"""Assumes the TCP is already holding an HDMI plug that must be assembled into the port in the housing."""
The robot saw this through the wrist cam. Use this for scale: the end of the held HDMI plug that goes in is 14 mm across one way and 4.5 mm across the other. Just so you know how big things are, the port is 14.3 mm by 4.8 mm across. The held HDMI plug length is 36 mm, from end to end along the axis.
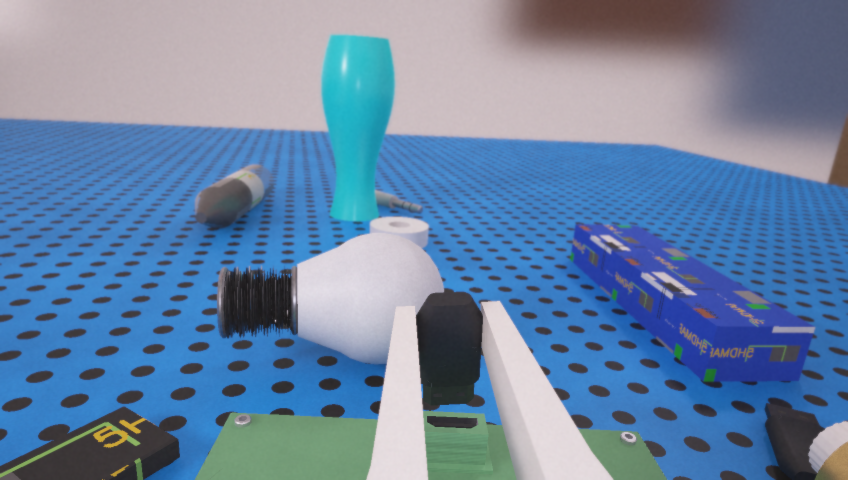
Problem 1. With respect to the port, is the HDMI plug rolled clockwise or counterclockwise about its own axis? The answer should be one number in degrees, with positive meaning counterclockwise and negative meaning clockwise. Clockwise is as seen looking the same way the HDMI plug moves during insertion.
2
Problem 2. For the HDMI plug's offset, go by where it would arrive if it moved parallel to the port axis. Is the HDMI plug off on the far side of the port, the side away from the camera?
Yes
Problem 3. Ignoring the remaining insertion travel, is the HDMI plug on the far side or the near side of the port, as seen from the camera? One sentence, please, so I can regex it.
It is on the far side.
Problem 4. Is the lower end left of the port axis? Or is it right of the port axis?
left
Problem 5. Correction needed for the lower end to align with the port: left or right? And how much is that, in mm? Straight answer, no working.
1.8 mm right
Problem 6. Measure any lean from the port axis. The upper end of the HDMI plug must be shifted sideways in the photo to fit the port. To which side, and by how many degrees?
Right, 3°
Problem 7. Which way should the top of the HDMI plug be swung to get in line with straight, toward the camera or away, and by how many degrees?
Away from the camera, 17°
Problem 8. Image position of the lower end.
(448, 398)
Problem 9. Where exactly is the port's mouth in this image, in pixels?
(452, 422)
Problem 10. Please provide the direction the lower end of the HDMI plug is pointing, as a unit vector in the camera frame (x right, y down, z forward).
[0.02, 0.83, 0.55]
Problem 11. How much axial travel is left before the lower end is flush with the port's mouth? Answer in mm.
6.2 mm
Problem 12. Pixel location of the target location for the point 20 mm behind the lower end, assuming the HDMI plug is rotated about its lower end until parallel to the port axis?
(454, 333)
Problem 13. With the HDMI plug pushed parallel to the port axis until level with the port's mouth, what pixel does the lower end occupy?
(446, 418)
